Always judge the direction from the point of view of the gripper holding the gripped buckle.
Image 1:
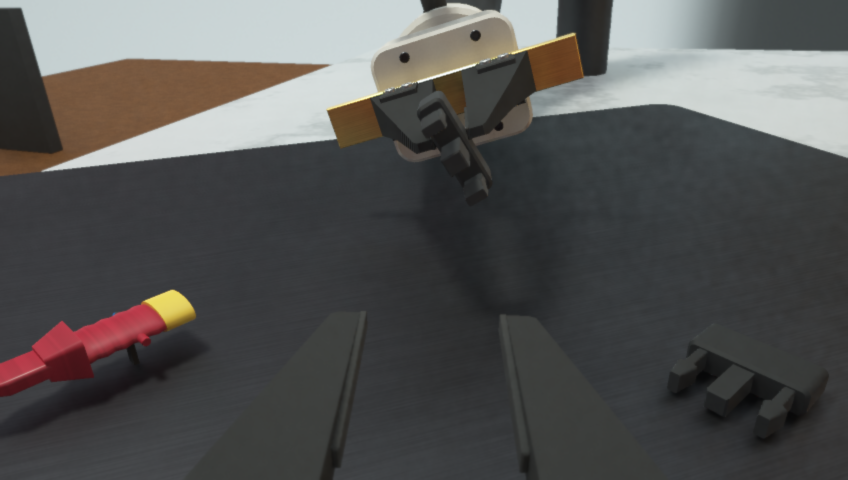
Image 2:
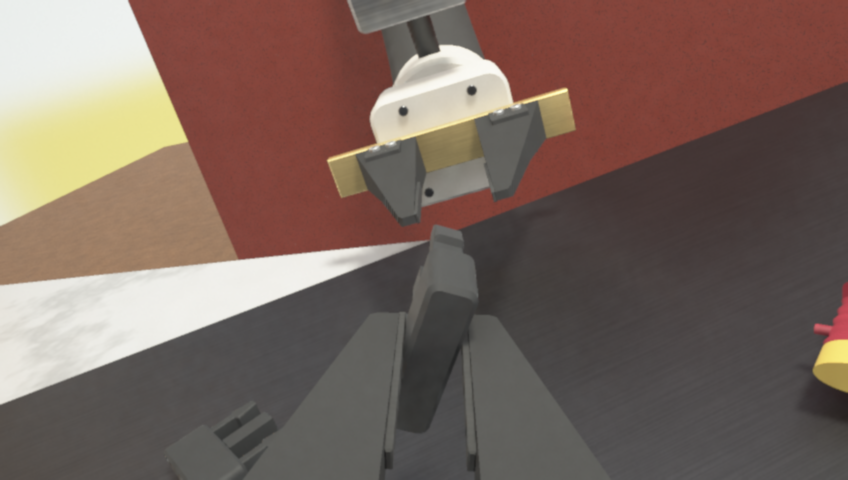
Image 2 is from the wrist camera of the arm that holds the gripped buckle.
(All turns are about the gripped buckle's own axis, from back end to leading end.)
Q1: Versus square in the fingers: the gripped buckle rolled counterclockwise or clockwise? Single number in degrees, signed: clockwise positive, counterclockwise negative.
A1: 16
